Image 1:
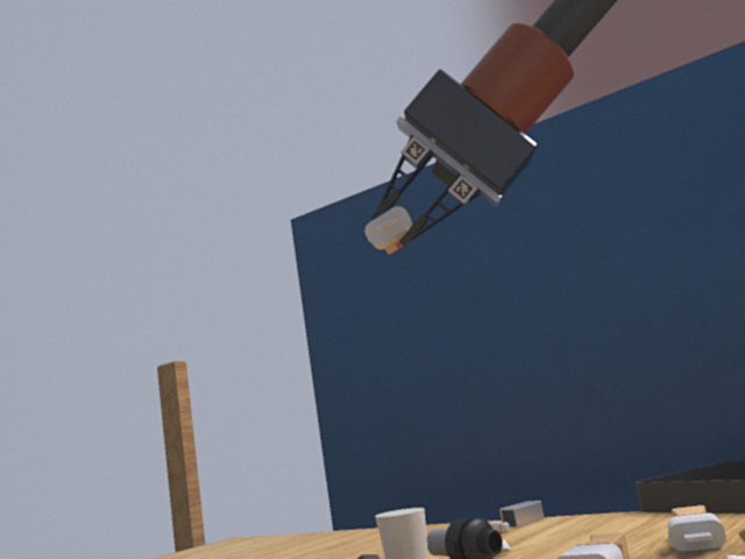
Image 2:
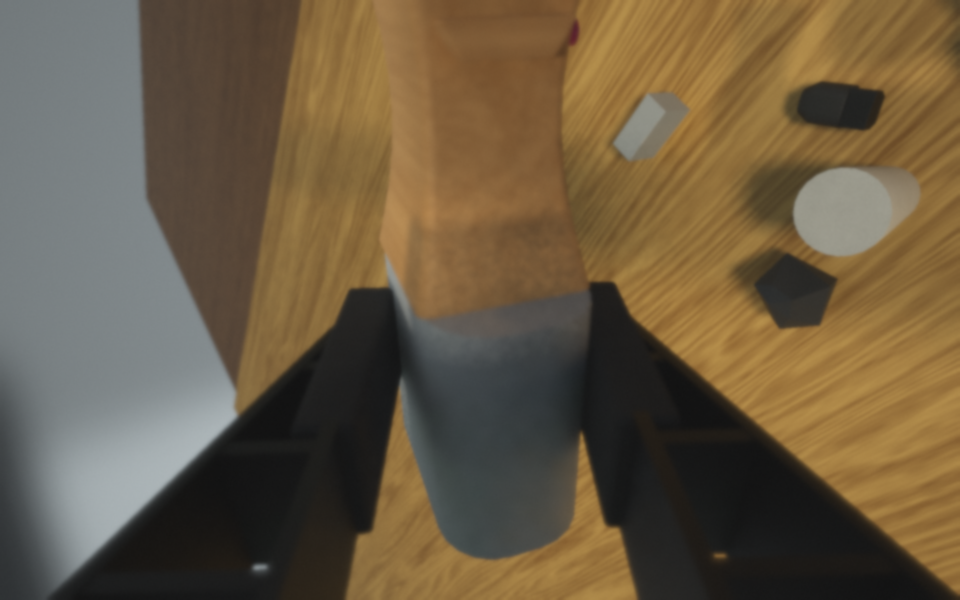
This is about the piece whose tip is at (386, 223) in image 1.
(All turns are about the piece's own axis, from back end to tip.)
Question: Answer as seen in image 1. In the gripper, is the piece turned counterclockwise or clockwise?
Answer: clockwise

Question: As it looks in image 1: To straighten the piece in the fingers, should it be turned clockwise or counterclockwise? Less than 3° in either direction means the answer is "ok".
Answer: counterclockwise

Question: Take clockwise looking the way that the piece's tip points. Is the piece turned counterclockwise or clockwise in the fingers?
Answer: counterclockwise
